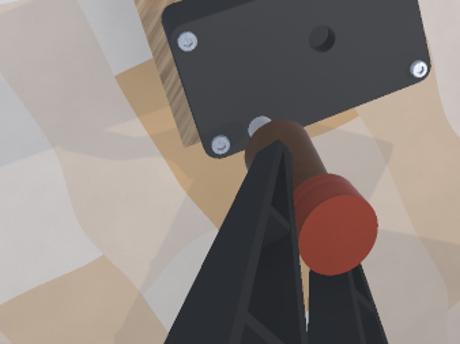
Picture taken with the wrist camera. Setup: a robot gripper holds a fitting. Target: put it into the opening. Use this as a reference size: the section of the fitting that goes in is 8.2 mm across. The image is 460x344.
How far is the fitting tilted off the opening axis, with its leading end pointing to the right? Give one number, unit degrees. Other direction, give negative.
-3

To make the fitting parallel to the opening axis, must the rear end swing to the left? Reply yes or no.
Yes

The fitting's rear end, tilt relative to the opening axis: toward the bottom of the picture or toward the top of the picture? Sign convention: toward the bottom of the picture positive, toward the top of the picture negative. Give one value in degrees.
-1

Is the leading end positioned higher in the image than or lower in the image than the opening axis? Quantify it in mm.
Lower, 25.9 mm

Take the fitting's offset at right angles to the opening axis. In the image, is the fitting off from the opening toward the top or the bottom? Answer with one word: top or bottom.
bottom
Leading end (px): (260, 128)
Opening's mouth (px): (322, 38)
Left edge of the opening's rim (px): (308, 40)
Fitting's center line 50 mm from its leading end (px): (319, 208)
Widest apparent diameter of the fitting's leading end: 25 px
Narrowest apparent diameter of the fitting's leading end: 22 px
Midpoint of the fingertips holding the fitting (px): (299, 178)
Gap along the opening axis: 6.2 mm
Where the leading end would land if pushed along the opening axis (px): (255, 120)
